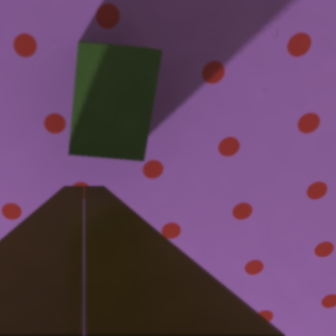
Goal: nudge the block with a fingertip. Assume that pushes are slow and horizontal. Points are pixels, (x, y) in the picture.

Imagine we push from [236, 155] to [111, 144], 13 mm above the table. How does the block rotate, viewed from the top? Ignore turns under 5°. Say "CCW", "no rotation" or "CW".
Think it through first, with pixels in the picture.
In the picture, it goes mostly left.
The center of mass is at [109, 97].
The push's line passes below the center of mass.
Pushing left, below the center of mass, turns it clockwise.
Answer: CW
